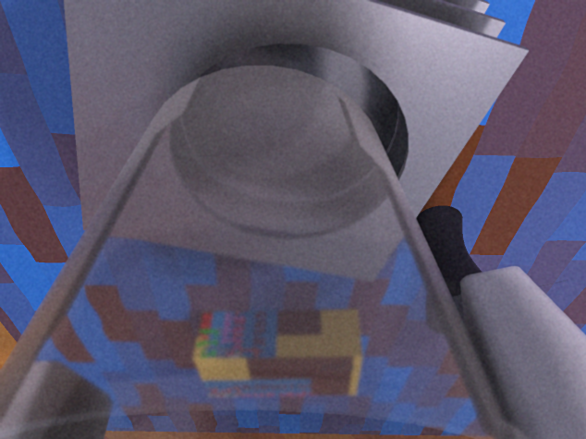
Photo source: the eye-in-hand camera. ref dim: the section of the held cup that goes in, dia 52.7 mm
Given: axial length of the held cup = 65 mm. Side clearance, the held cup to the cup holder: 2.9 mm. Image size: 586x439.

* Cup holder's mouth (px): (289, 159)
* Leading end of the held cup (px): (264, 177)
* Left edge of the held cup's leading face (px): (145, 172)
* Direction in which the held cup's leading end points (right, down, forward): [-0.02, -0.71, 0.70]
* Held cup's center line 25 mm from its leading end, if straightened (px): (258, 264)
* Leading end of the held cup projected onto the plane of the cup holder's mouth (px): (266, 146)
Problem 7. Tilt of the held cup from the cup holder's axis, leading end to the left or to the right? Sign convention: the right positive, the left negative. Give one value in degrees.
-1
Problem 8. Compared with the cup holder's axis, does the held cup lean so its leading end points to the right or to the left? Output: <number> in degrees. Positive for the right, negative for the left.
-1
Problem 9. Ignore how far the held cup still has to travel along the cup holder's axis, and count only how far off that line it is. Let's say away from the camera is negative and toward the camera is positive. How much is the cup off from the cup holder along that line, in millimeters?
+3.5 mm
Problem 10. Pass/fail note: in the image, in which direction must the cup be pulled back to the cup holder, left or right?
Right
